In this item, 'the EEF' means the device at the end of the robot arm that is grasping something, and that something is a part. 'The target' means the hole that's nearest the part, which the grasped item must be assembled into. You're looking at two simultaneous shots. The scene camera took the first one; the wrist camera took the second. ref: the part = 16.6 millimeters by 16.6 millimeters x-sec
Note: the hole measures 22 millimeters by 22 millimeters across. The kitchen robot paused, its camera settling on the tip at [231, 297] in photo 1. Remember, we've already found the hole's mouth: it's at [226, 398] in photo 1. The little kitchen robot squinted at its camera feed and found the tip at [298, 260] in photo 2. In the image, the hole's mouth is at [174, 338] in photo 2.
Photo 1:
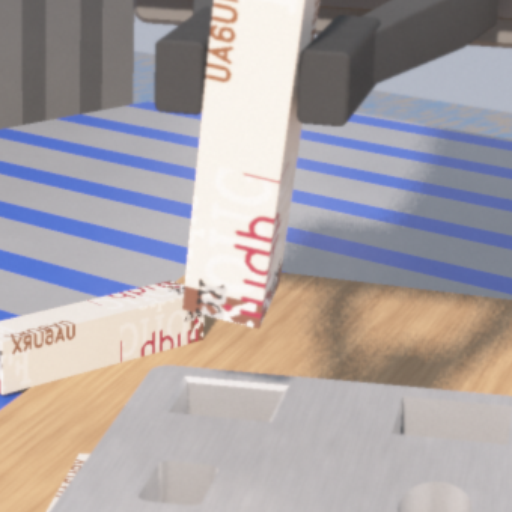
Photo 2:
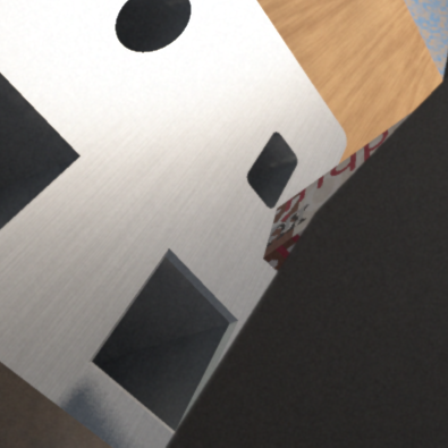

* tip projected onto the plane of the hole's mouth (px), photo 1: [227, 412]
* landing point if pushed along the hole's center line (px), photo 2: [191, 293]
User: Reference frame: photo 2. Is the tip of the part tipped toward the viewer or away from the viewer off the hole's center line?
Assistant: toward
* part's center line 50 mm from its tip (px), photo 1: [256, 92]
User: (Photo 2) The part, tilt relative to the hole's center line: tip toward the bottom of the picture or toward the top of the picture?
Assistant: down
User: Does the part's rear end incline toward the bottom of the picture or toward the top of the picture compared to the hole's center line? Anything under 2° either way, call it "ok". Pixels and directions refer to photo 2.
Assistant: up
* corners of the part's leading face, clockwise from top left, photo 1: [204, 266], [279, 284], [259, 329], [182, 310]
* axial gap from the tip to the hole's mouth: 26 mm
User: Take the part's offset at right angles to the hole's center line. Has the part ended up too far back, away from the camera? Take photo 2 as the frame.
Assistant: Yes
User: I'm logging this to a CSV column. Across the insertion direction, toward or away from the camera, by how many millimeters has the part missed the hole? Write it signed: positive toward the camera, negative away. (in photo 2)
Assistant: -5
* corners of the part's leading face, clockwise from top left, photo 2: [275, 209], [327, 261], [322, 316], [262, 258]
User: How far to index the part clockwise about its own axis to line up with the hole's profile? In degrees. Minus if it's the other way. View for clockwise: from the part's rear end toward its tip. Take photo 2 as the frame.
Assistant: -4
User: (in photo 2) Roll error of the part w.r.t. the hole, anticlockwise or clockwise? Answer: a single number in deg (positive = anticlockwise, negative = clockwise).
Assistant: -4
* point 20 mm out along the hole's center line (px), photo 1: [229, 311]
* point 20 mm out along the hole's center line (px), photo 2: [260, 313]
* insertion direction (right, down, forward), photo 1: [-0.02, 0.95, 0.30]
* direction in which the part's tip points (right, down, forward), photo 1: [-0.08, 0.79, 0.61]
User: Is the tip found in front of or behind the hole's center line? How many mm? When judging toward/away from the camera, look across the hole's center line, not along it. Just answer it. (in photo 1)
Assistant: in front, 9 mm
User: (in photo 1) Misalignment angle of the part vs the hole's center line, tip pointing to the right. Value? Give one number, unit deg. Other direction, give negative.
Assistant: -4
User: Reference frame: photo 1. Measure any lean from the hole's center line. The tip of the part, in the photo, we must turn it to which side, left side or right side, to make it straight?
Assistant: right
